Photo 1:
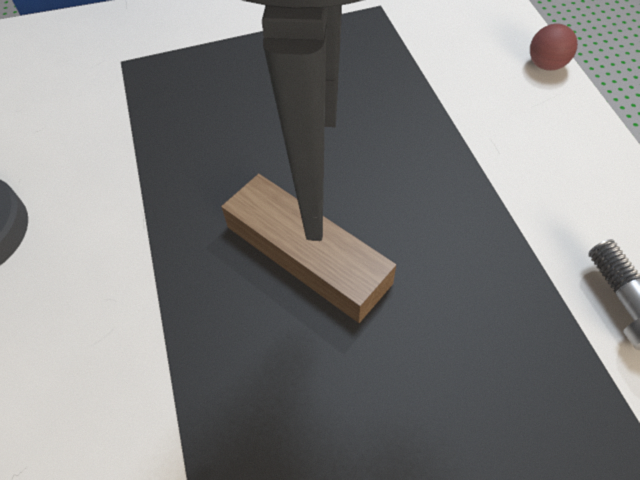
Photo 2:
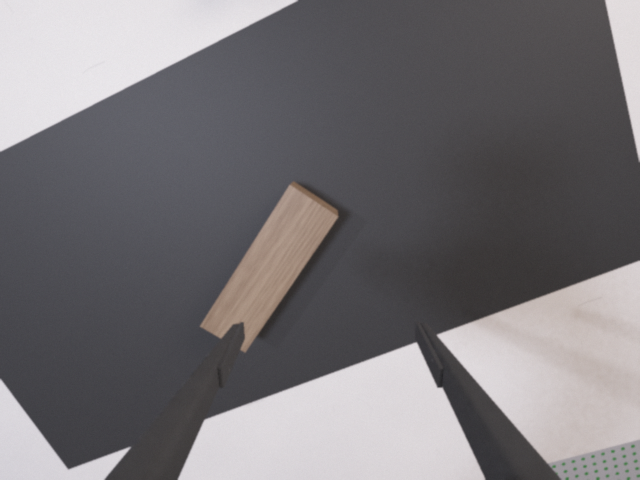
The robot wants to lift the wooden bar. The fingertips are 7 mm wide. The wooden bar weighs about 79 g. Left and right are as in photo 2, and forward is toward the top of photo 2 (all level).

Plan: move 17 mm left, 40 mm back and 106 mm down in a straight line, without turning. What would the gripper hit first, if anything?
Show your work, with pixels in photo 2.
Path of the gripper's tip: [329, 330] to [304, 306]
Height above the table: 143 mm to 37 mm
Nothing is in the way.
Answer: Nothing
